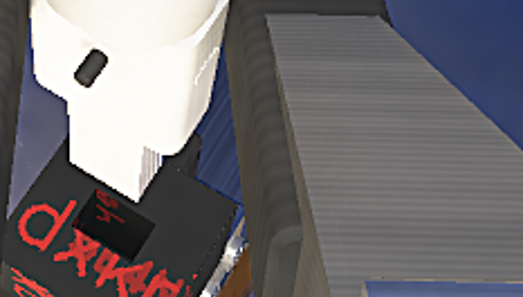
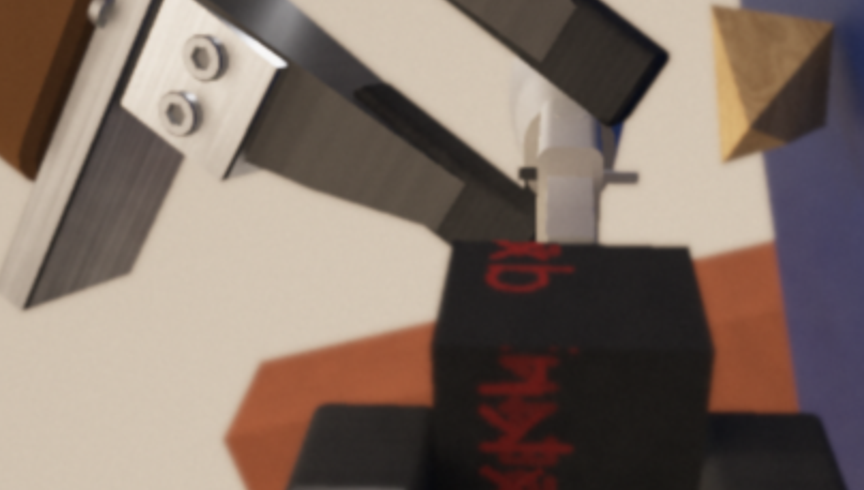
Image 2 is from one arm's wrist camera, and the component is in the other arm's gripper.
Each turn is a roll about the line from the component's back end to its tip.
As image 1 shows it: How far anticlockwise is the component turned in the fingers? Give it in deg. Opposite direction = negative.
-31
